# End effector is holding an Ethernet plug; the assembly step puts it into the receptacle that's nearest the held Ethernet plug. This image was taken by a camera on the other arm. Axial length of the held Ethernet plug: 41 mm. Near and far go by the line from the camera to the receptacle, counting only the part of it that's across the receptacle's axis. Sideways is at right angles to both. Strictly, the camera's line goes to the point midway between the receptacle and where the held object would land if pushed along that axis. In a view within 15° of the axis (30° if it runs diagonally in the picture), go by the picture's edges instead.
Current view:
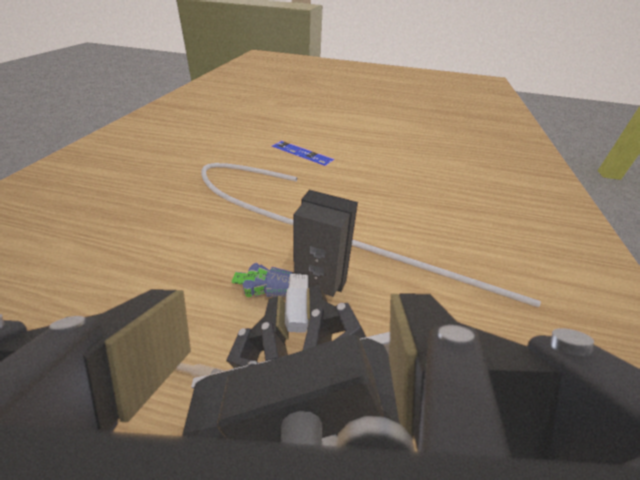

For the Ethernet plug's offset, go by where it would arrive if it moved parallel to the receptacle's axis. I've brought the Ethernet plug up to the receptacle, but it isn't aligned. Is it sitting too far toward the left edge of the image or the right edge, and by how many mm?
The left edge, 2.0 mm

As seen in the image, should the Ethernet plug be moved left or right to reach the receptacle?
Right

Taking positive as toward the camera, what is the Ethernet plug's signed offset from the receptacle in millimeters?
-4.2 mm

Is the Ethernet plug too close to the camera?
No.

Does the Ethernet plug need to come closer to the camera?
Yes.

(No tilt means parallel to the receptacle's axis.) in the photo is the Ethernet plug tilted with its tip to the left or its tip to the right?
left

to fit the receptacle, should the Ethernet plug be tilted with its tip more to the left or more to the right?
right

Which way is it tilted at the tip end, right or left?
left
